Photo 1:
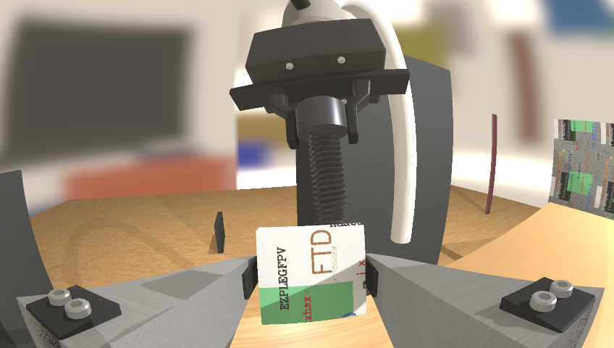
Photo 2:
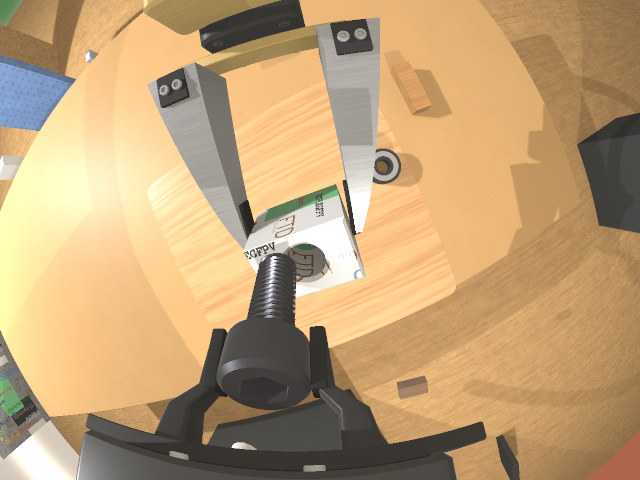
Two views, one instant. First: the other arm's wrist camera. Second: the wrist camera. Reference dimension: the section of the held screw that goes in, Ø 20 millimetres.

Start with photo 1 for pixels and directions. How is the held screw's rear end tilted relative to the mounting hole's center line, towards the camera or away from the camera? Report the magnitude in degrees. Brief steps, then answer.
If it were straight, the held screw would be seen about 90° from end-on
It's seen about 88° from end-on
Its rear end leans 90 - 88 = 2° towards the camera, so its tip points away from the camera
=> Towards, 2 deg
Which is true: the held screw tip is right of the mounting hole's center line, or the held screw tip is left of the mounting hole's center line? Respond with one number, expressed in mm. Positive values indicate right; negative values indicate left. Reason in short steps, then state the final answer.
Tip at (331, 223), mounting hole at (306, 225)
Gap along the axis ≈ 0.6 mm
Pushed straight in, it lands at (331, 224)
Its miss has a component of 25.7 px right
Scale that way ≈ 1.77 px/mm
Offset = 25.7 / 1.77 = 14.5 mm
=> 14.5
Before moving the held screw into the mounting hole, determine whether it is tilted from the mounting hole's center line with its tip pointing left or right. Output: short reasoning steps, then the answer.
Tip at (331, 223)
50 mm back along its center line: (323, 138)
If it were straight, that would be at (326, 139)
The difference has a component of 2.7 px left
At about 1.65 px/mm, that's 2.7 / 1.65 = 1.6 mm
Its rear end leans asin(1.6 / 50) = 2° that way, so its tip points right
=> Right
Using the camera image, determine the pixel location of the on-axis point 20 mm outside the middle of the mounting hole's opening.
(304, 191)
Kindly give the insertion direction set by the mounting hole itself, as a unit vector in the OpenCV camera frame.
[0.04, 0.98, -0.21]
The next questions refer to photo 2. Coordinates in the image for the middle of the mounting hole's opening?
(305, 263)
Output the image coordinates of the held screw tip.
(277, 268)
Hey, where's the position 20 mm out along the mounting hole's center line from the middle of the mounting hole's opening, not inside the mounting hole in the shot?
(304, 288)
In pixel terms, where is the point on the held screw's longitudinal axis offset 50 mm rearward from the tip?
(268, 341)
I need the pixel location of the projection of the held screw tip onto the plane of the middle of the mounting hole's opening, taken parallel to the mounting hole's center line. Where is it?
(278, 267)
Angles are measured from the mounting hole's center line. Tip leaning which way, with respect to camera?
Away from the camera.
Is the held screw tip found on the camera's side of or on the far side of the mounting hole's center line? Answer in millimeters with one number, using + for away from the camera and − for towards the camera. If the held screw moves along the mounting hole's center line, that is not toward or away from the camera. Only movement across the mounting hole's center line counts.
4.5
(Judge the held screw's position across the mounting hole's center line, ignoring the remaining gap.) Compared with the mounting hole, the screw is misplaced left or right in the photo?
Left
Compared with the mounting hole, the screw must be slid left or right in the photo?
Right
